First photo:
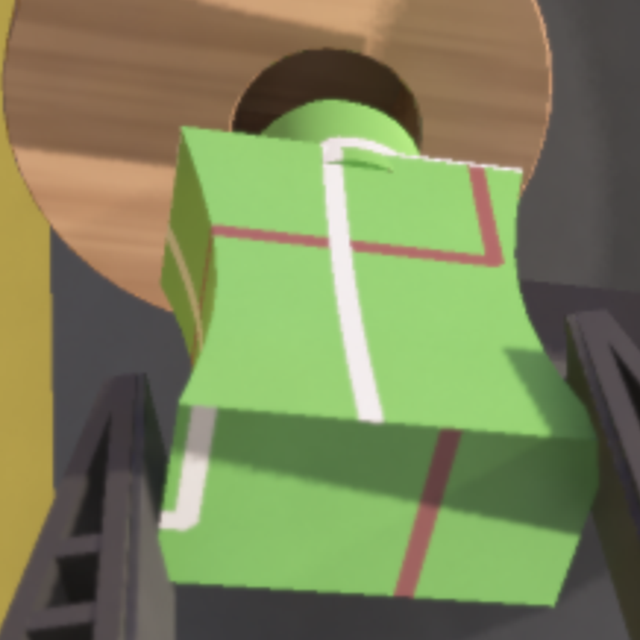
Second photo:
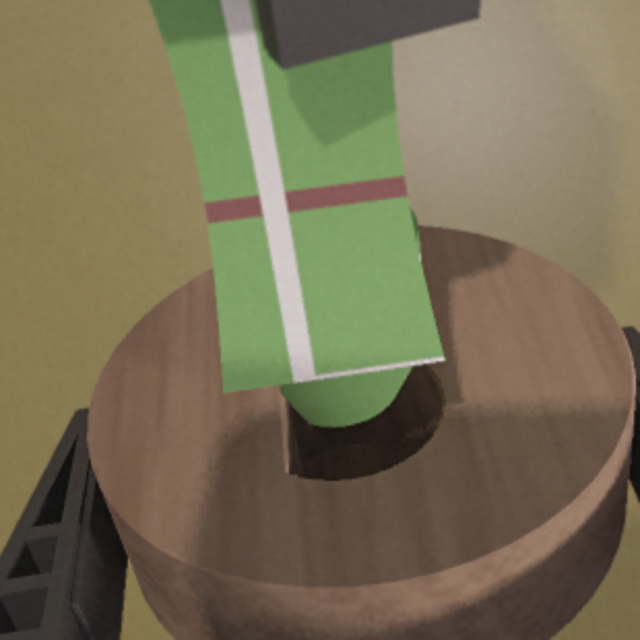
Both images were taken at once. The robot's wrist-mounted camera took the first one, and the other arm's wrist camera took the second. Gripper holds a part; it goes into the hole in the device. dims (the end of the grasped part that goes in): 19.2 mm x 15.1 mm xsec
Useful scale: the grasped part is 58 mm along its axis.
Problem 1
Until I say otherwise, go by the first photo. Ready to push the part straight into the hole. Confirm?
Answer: Yes. It's lined up and straight, so slide it straight in.
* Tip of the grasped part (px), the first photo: (328, 150)
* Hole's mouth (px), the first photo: (326, 136)
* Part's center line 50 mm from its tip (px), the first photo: (371, 447)
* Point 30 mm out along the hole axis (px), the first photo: (348, 291)
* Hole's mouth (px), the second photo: (344, 406)
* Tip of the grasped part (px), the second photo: (339, 385)
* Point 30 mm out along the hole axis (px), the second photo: (302, 155)
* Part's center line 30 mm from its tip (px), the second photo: (297, 124)
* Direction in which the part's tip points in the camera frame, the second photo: [0.06, 0.75, 0.66]
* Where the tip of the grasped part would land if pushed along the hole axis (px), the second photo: (343, 406)
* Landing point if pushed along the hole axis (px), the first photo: (326, 137)
